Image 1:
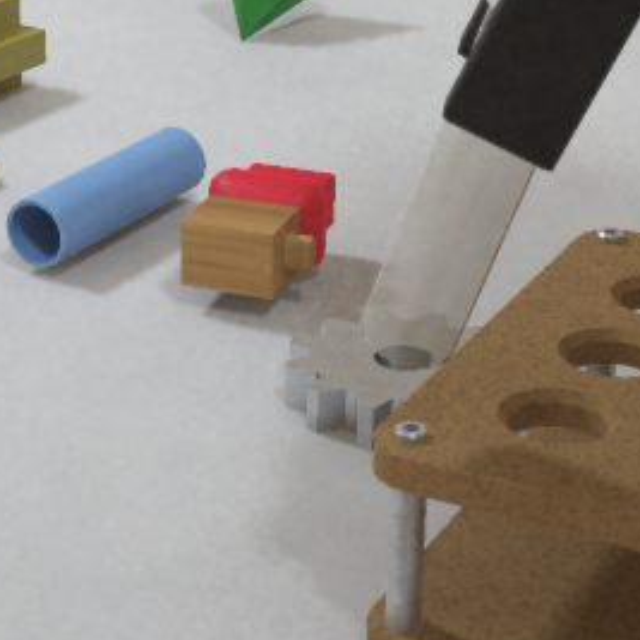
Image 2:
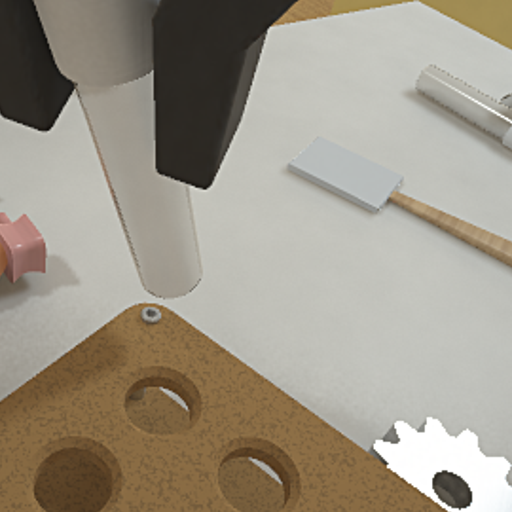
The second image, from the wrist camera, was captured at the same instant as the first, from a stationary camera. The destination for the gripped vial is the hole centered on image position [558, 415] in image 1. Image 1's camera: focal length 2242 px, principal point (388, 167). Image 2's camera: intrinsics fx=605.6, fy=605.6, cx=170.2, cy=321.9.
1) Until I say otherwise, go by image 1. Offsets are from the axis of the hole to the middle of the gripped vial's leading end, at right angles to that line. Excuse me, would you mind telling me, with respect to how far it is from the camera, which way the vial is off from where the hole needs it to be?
Too near the camera
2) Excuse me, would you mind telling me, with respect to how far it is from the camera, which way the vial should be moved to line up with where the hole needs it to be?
Farther from the camera
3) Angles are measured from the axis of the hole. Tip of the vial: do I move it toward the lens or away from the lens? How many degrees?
Toward the lens, 12.7°
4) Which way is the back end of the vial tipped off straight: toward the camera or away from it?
The back end is tipped toward the camera.
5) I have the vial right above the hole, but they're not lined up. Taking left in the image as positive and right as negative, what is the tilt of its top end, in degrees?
-17.2°
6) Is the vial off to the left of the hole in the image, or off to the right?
It's off to the left.
